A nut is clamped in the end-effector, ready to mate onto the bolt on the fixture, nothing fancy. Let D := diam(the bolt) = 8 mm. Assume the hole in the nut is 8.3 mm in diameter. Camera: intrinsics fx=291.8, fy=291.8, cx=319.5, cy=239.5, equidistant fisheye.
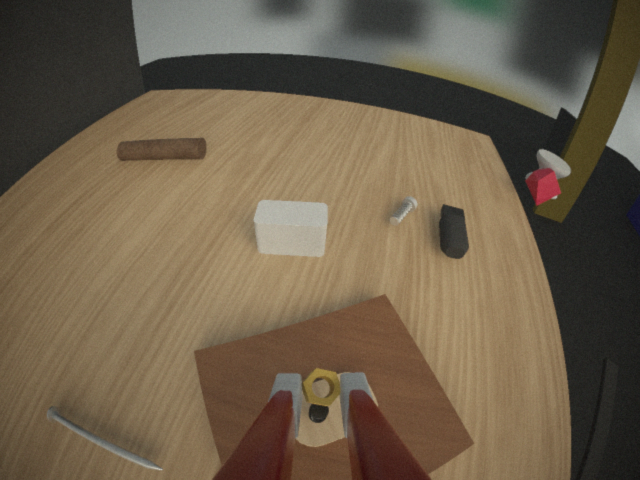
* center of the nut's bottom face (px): (318, 388)
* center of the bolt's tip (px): (319, 409)
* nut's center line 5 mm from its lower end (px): (322, 387)
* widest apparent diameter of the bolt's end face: 20 px
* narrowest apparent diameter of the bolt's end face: 18 px
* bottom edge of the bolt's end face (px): (319, 419)
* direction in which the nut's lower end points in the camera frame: [-0.23, 0.53, 0.82]
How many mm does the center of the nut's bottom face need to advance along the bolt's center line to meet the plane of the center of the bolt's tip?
Hard to tell from nearly end-on: about 4 to 17 mm. A look from the side would settle it.
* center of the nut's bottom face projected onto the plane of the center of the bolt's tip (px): (317, 392)
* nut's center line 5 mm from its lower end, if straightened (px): (319, 384)
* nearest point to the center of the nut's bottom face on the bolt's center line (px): (320, 406)
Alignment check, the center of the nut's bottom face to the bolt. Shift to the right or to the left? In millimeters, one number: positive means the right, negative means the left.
0.5
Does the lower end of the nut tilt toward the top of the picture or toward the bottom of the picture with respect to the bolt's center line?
up
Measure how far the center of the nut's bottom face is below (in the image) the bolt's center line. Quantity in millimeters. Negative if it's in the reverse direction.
-7.2
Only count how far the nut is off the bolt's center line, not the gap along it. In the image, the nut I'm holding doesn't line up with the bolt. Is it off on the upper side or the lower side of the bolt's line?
upper
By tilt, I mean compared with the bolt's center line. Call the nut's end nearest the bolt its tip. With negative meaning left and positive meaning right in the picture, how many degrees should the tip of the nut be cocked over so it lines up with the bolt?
10°
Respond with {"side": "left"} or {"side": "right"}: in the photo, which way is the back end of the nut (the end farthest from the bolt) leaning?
{"side": "right"}
